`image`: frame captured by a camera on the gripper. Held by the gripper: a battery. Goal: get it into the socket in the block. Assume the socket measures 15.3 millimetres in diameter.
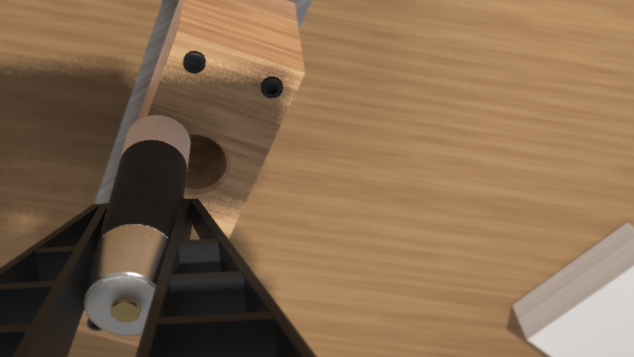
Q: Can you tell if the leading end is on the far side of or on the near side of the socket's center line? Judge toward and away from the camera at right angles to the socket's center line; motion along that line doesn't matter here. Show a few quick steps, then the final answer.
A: Leading end at [158, 141], socket at [193, 164]
Gap along the axis ≈ 1.7 mm
Pushed straight in, it lands at [159, 137]
Its miss has a component of 22.4 px to the near side
Scale that way ≈ 3.65 px/mm
Offset = 22.4 / 3.65 = 6.1 mm
Answer: near side
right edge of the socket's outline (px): [226, 169]
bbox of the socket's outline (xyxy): [160, 136, 226, 191]
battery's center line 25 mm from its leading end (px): [144, 211]
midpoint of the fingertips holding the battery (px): [146, 213]
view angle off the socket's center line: 35°
